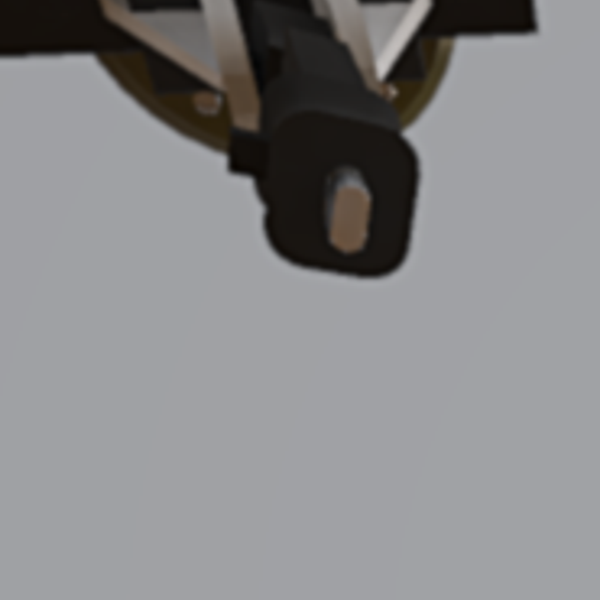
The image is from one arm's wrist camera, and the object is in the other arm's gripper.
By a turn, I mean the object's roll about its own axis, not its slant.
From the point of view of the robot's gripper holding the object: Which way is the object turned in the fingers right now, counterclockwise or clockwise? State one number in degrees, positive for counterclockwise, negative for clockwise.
18.4
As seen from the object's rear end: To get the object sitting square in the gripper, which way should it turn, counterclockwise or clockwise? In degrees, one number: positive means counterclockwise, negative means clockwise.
-18.4
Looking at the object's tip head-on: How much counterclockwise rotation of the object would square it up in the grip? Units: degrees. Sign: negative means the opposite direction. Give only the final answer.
18.4
